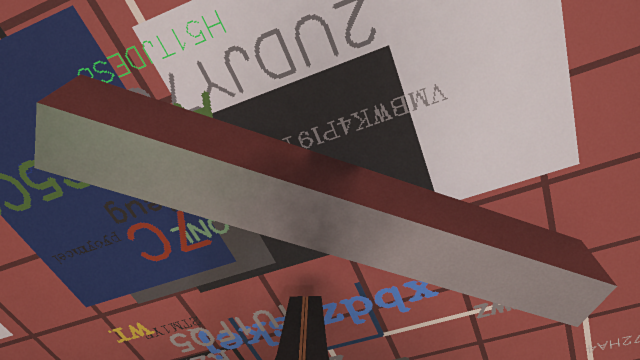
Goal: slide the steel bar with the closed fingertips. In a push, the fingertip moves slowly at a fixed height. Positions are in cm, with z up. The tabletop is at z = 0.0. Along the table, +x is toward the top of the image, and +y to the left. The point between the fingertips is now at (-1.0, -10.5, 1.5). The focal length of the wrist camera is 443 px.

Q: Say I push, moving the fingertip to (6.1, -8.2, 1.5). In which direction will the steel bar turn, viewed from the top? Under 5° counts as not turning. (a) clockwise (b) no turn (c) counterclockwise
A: a

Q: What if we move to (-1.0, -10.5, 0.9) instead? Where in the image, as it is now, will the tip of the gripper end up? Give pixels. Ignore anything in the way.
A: (307, 295)

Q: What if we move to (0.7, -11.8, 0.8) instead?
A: (348, 256)

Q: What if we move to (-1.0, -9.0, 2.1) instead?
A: (258, 323)

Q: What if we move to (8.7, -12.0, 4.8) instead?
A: (389, 7)
